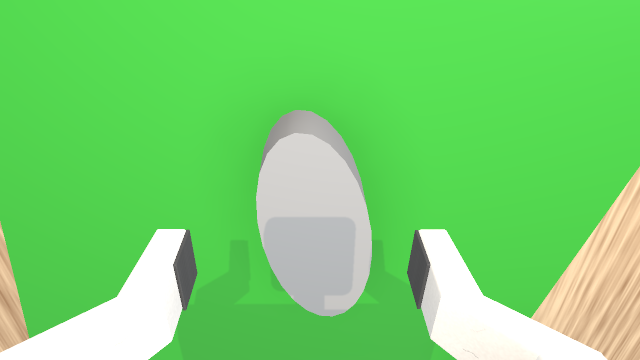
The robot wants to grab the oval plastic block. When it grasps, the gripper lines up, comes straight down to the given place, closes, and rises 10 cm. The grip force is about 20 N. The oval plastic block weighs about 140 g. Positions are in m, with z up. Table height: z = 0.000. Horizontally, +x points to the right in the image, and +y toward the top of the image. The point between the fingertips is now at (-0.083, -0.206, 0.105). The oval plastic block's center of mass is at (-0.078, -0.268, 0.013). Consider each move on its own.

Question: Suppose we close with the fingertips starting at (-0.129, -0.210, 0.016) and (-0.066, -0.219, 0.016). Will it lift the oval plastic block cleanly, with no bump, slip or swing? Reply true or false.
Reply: false

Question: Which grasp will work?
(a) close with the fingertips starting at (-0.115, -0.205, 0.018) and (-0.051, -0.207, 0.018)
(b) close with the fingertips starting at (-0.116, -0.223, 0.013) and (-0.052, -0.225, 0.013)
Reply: (b)

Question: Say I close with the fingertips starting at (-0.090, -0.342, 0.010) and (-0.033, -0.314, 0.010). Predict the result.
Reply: It slips out as the fingers close.

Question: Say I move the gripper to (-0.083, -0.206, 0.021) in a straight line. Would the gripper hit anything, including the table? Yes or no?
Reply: No

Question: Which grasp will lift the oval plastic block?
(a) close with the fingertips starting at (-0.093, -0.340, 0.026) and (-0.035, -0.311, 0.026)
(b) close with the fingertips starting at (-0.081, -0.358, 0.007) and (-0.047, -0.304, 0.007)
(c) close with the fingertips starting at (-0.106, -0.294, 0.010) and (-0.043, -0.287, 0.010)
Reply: (c)

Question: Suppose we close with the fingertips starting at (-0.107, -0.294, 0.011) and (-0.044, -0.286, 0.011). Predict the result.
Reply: It's held firmly, and lifts cleanly.

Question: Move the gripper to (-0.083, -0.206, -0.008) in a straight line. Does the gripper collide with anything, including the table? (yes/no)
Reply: yes

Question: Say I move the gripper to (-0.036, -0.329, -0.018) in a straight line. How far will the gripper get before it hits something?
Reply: About 0.115 m

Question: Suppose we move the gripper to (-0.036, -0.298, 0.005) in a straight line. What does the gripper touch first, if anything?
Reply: The oval plastic block
